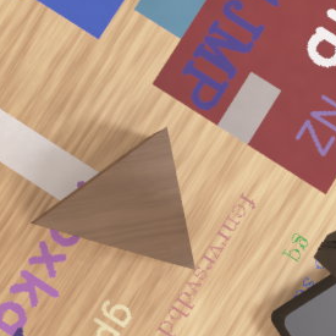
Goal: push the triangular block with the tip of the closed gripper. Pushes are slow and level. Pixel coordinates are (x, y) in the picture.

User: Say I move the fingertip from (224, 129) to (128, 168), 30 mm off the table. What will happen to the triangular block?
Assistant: It slides, and turns counterclockwise by about 35° (seen from above).
